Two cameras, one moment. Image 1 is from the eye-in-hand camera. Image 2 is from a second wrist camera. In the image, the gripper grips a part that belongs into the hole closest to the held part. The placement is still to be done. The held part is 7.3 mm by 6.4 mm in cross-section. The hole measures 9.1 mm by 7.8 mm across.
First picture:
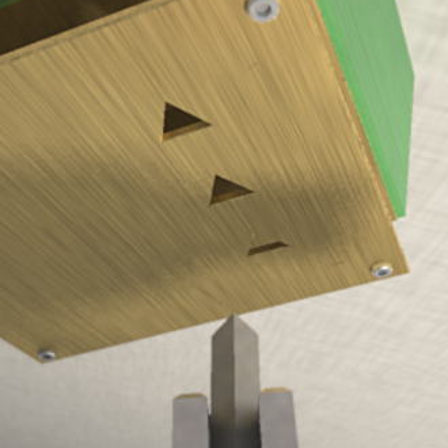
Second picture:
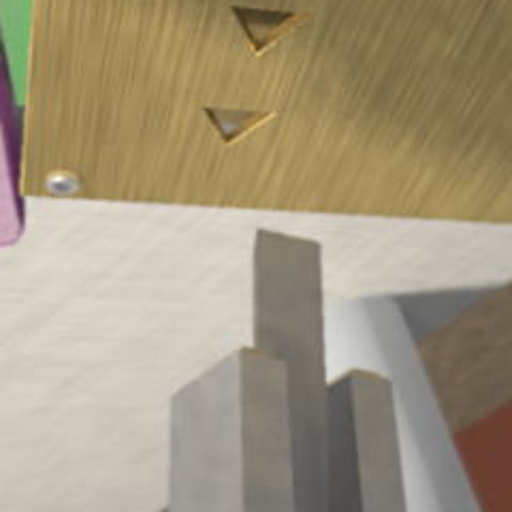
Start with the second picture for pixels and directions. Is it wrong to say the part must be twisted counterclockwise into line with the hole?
No

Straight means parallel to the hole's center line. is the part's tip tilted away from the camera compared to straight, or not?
no

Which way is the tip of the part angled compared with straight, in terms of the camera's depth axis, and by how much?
Toward the camera, 6°
